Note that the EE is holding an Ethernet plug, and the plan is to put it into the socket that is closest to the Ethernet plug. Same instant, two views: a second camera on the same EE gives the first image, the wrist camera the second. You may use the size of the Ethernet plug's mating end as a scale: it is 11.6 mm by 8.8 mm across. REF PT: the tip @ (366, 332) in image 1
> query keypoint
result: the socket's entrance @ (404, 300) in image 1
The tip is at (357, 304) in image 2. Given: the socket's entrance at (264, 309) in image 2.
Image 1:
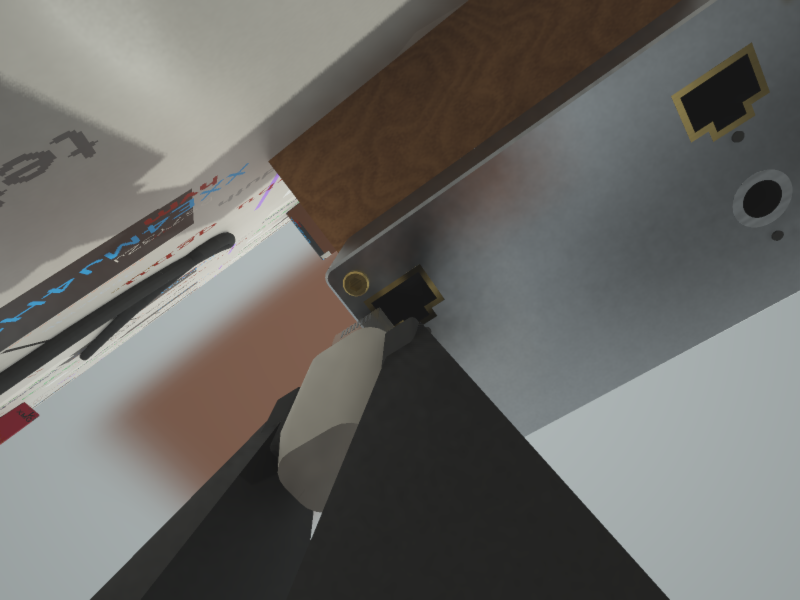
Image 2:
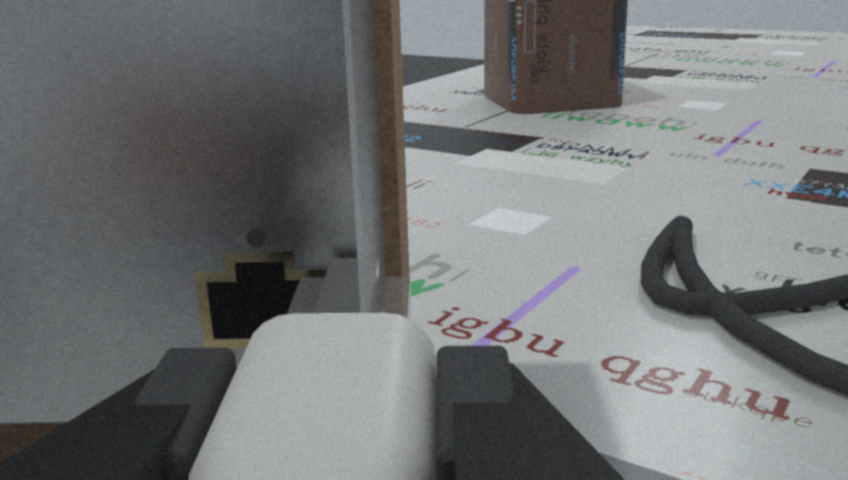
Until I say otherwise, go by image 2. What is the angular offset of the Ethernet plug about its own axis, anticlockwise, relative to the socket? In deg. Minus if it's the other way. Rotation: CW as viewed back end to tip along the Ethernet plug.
-1
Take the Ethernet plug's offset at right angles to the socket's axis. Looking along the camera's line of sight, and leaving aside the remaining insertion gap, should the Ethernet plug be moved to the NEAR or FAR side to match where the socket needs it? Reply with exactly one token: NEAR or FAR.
FAR
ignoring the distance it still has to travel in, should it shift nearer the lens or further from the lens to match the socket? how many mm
further from the lens, 5 mm
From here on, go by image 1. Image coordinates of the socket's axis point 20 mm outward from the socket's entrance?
(403, 342)
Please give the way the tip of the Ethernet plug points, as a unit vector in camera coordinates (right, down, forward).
[0.01, -0.34, 0.94]
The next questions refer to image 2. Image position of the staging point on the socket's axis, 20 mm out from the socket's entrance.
(219, 407)
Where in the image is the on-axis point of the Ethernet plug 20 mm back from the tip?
(336, 403)
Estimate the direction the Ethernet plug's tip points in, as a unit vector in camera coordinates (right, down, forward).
[0.01, -0.34, 0.94]
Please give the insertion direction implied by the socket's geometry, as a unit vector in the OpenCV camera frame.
[0.01, -0.34, 0.94]
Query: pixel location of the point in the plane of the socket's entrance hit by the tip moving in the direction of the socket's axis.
(358, 299)
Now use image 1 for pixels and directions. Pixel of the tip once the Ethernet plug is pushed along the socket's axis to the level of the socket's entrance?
(367, 330)
